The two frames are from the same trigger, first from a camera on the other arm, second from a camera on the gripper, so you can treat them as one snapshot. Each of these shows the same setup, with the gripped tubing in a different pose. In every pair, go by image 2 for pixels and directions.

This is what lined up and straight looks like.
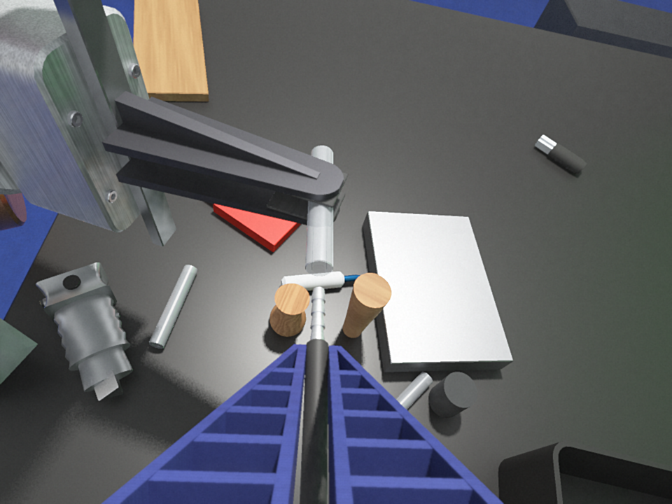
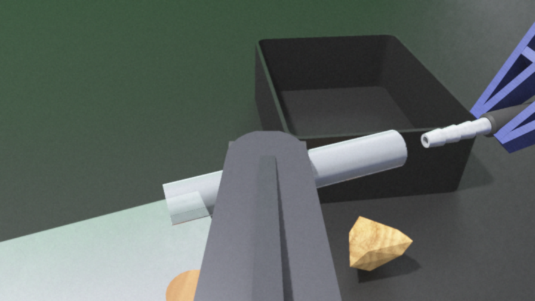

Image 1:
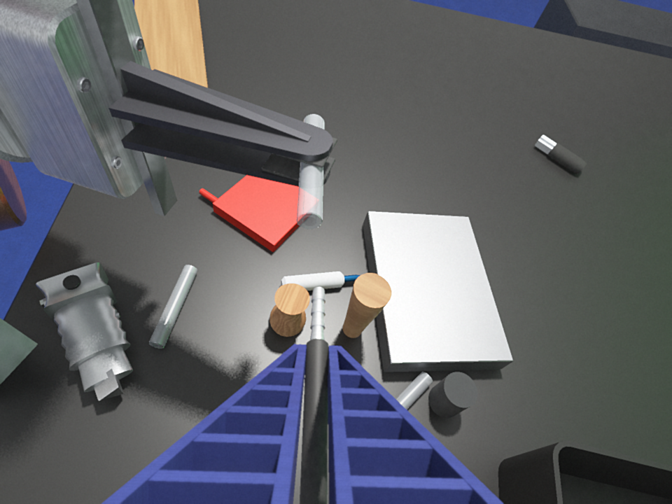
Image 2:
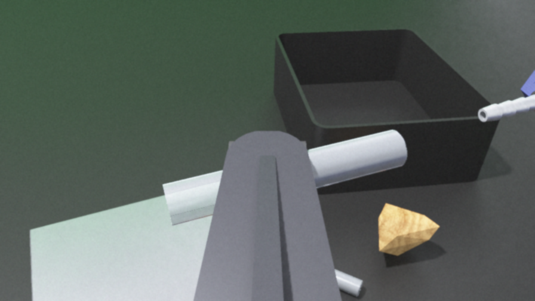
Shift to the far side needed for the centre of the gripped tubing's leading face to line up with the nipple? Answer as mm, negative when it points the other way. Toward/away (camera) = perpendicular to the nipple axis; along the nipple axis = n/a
2.4

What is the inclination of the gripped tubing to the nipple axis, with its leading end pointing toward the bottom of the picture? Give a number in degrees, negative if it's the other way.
0

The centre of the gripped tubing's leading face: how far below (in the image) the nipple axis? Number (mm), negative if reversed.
2.6

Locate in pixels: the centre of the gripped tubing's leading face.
[397, 147]

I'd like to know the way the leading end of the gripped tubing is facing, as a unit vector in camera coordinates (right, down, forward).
[0.95, -0.22, 0.24]
